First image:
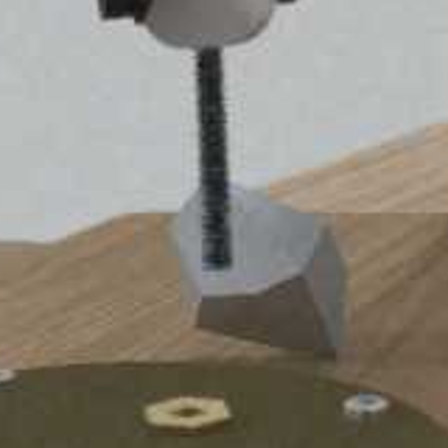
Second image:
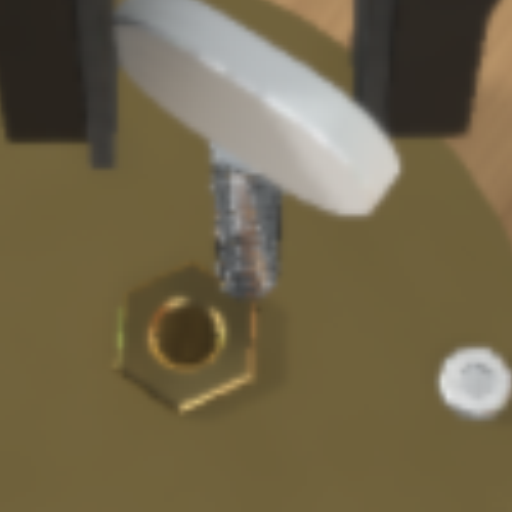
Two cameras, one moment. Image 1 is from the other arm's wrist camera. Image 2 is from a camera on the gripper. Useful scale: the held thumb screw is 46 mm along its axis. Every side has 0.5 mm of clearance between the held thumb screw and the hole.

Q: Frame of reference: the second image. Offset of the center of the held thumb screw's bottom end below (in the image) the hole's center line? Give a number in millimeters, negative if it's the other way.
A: 0
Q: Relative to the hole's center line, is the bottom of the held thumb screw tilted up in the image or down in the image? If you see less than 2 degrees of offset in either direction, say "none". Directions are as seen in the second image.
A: none
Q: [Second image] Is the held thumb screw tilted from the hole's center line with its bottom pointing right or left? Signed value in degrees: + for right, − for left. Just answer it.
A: 0
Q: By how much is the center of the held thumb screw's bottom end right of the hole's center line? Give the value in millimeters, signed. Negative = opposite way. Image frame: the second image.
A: 6
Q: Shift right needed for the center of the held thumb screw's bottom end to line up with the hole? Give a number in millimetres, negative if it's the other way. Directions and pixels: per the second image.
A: -6
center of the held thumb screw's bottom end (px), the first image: [218, 269]
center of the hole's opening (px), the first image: [187, 410]
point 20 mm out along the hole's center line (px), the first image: [180, 281]
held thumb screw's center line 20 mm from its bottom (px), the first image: [212, 132]
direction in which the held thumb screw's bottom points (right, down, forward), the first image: [0.09, 0.96, 0.28]
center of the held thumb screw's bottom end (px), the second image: [247, 273]
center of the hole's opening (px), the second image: [186, 334]
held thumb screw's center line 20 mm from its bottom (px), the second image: [248, 197]
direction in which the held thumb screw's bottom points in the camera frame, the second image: [0.05, 0.33, 0.94]
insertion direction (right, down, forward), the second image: [0.05, 0.33, 0.94]
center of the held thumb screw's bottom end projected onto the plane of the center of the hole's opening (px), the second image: [247, 335]
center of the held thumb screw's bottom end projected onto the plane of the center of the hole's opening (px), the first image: [224, 406]
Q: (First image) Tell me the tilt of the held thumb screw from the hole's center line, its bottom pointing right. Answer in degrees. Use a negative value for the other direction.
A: 0
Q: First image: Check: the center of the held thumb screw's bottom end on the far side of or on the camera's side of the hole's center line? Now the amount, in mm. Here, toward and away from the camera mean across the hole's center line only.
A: 1 mm to the far side
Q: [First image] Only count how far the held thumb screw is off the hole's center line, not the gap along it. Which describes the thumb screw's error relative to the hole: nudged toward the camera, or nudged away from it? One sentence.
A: It's nudged away from the camera.
